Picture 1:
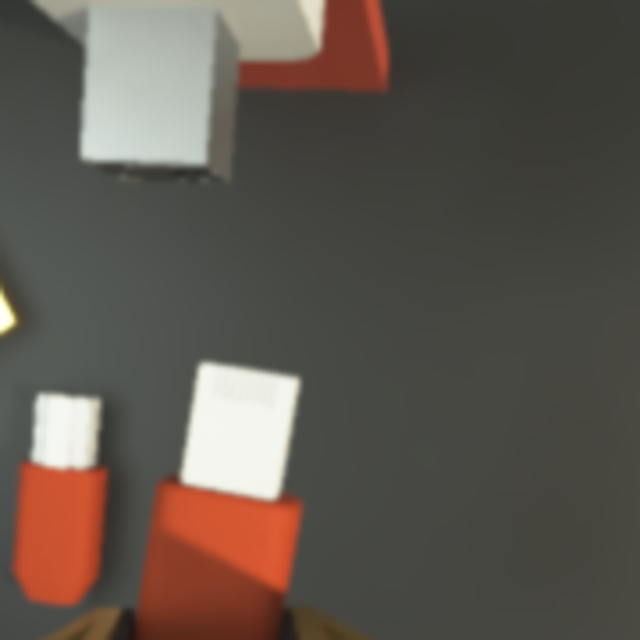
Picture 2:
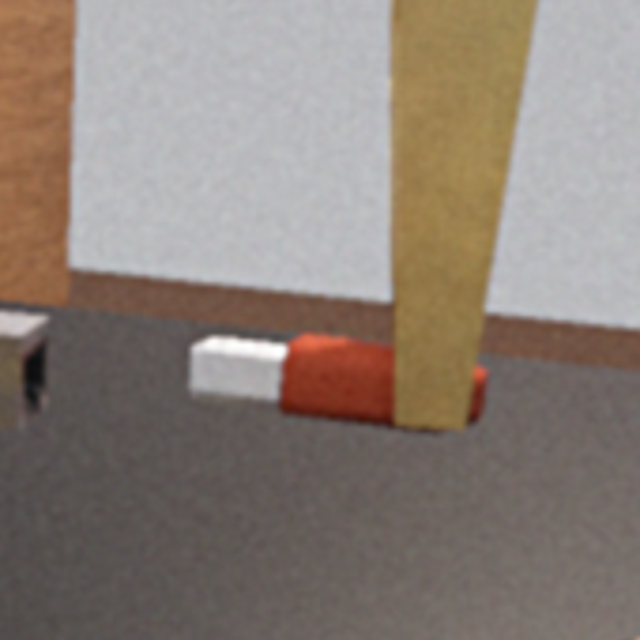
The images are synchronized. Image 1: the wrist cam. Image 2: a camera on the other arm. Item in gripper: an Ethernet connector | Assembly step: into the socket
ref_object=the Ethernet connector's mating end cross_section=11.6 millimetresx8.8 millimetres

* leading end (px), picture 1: [251, 370]
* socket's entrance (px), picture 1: [158, 171]
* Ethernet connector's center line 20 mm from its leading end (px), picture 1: [224, 527]
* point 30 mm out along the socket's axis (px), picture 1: [143, 413]
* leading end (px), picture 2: [200, 363]
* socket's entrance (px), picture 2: [34, 372]
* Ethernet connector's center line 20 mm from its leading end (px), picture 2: [322, 377]
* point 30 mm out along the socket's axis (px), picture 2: [225, 391]
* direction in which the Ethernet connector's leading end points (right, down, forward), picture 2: [-0.97, -0.13, 0.19]
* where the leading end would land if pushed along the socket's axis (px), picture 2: [58, 349]
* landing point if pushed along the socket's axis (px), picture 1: [266, 175]
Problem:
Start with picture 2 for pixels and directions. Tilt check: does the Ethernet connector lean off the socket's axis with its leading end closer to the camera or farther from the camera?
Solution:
farther
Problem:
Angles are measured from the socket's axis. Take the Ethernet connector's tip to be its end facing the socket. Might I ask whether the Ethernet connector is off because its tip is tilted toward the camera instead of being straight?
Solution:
No
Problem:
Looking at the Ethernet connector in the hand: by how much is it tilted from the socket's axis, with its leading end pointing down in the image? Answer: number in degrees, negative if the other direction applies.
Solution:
-1
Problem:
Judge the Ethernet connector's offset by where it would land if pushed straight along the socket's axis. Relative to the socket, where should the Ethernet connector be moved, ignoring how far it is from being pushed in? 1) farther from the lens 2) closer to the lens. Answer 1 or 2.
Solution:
2
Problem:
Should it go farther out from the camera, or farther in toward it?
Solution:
Farther in toward the camera, 13 mm.
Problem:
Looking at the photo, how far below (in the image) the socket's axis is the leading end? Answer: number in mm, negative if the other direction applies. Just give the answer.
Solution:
-4
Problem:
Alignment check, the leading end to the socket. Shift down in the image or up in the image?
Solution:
down
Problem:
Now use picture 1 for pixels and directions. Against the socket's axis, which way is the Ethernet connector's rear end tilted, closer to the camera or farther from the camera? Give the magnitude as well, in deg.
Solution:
1 deg farther
